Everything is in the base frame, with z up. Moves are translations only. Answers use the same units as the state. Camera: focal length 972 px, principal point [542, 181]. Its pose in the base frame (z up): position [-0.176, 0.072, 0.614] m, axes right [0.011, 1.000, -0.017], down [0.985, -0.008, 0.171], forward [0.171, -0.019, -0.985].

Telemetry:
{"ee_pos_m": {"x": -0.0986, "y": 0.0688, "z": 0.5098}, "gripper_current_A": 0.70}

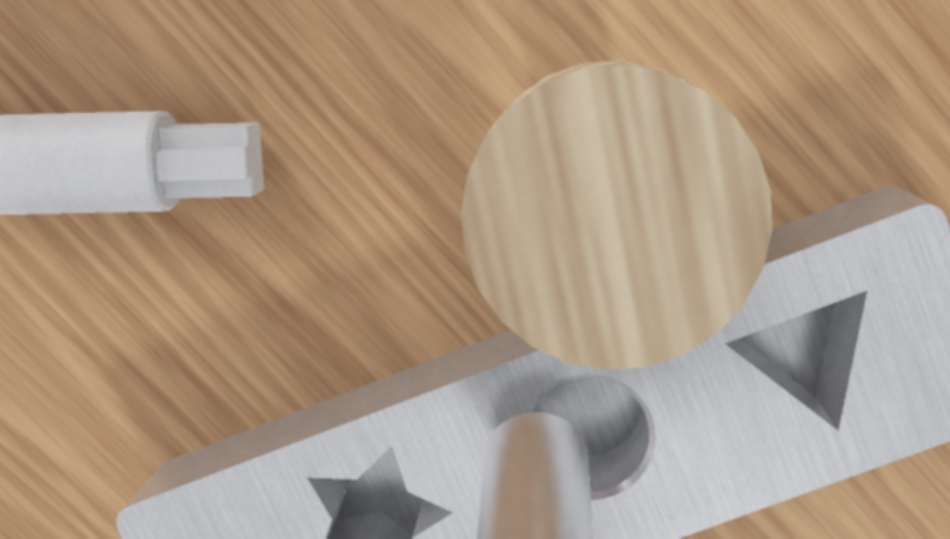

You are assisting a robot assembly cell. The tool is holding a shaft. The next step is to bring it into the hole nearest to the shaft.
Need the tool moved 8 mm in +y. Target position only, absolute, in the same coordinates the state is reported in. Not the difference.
{"x": -0.0986, "y": 0.0768, "z": 0.5098}

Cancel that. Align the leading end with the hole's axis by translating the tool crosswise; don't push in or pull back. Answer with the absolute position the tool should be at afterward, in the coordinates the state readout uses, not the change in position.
{"x": -0.0985, "y": 0.0773, "z": 0.5098}
